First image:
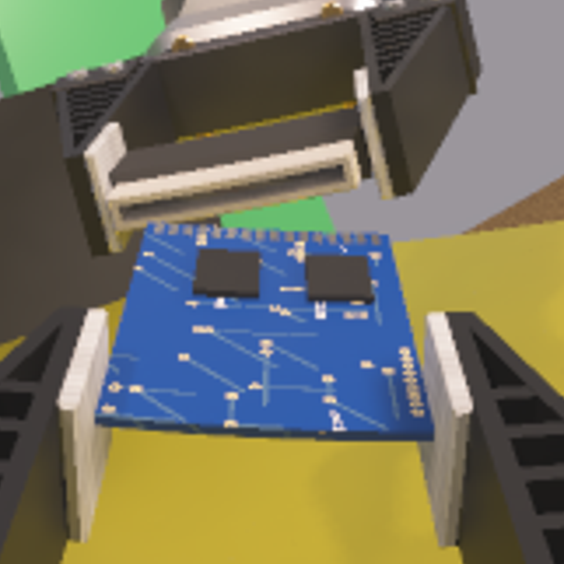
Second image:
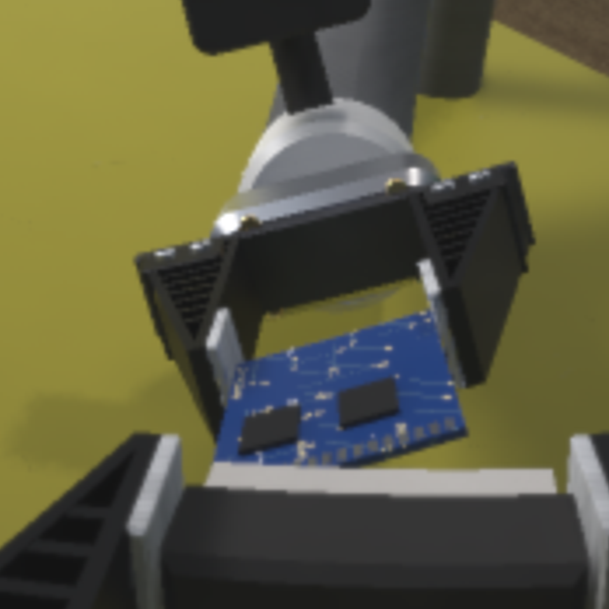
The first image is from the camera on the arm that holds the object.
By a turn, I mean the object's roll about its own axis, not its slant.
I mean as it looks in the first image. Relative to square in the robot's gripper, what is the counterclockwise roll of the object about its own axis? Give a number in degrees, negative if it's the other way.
-3
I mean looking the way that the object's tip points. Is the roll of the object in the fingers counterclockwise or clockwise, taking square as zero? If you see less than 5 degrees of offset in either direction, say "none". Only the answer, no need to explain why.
none
